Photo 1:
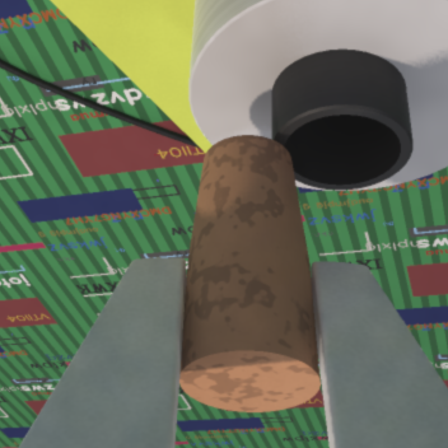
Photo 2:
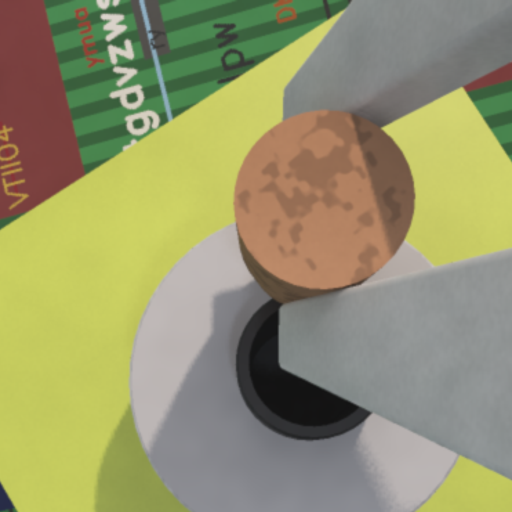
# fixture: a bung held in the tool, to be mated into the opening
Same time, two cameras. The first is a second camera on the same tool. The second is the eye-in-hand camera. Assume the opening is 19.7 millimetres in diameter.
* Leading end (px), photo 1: (247, 162)
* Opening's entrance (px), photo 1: (341, 151)
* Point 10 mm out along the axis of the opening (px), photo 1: (344, 199)
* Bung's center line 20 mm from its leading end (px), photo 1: (248, 262)
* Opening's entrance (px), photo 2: (313, 362)
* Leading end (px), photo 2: (301, 257)
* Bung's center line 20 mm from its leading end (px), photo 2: (310, 232)
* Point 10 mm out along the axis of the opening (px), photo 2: (317, 356)
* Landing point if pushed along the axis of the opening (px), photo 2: (300, 259)
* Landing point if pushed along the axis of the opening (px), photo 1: (247, 155)
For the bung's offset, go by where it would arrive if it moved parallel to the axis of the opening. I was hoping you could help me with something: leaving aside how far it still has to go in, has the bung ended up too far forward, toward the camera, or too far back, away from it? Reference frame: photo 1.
back
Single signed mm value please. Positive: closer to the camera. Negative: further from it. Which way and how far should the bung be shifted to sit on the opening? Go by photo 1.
0.9
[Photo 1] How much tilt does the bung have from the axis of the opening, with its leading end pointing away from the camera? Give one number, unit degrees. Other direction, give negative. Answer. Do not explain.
1
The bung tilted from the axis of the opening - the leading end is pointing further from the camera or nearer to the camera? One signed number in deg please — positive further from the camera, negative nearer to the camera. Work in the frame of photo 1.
1
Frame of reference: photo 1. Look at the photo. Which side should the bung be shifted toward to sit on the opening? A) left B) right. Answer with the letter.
B
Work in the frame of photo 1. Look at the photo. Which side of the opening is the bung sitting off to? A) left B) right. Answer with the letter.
A
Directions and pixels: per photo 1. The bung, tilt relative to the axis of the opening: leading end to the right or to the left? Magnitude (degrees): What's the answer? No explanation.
Left, 1°
